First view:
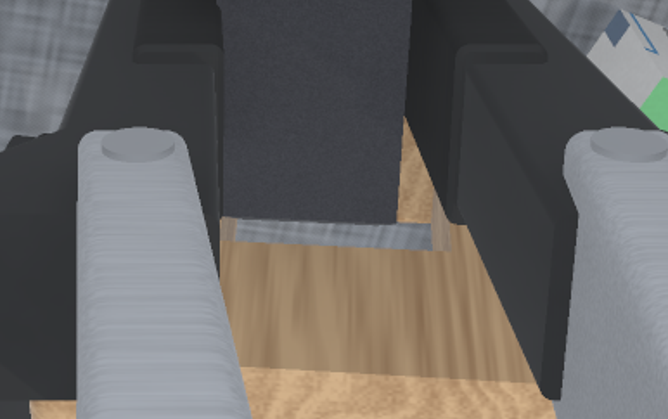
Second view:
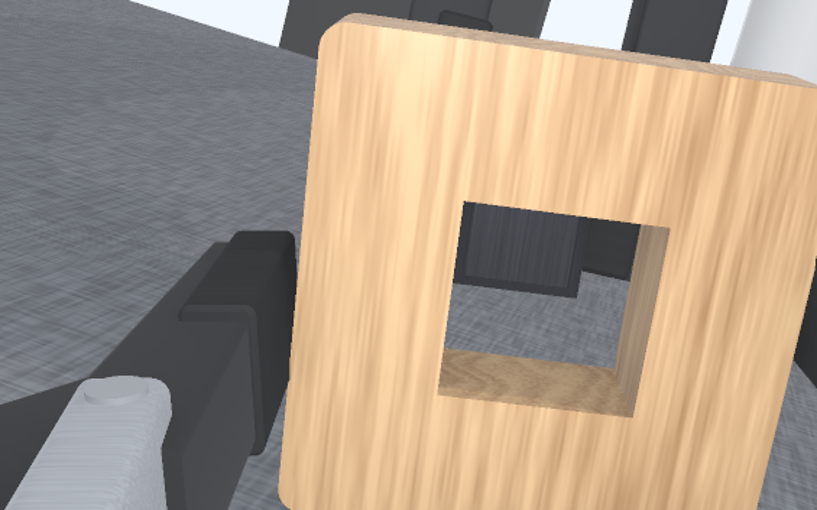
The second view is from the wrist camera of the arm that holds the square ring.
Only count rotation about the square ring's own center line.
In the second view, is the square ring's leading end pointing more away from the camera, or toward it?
away
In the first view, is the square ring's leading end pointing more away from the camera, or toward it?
toward
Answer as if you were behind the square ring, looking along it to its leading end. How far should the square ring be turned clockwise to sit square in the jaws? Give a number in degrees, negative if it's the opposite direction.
-8
